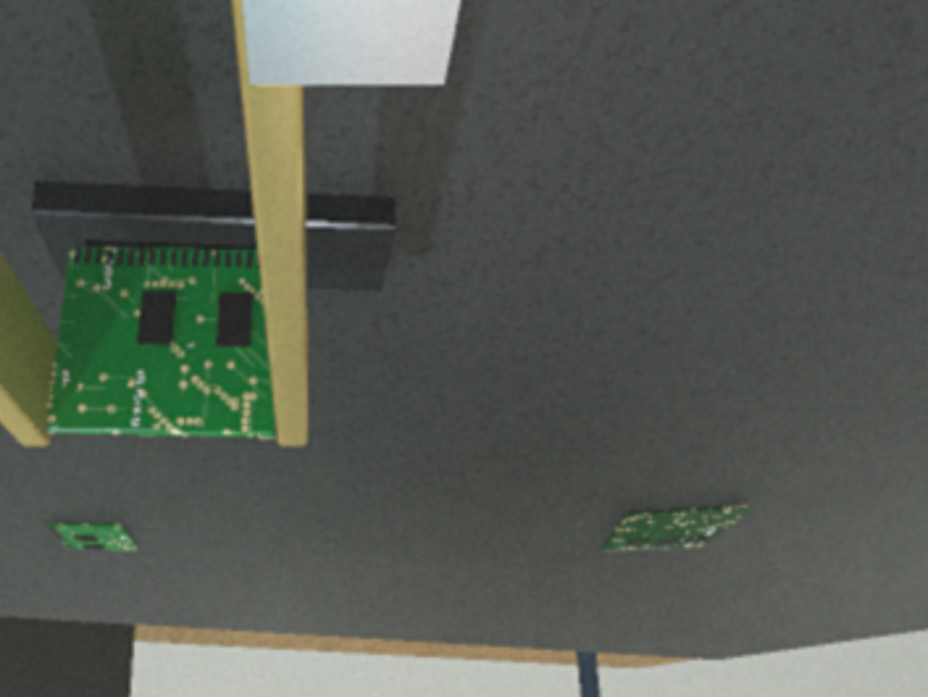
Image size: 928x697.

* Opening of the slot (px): (182, 247)
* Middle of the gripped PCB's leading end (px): (177, 251)
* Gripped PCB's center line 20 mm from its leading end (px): (168, 345)
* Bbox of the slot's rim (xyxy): [83, 239, 279, 255]
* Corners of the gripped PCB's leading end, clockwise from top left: (70, 245), (281, 250), (282, 256), (73, 252)
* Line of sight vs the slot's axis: 50°
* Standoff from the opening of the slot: 11.3 mm
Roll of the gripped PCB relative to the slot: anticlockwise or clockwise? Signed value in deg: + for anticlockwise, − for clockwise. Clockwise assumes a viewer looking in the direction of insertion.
3
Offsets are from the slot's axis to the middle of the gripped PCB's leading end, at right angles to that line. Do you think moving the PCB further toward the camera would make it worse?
Yes
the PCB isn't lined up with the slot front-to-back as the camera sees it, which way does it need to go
back, away from the camera
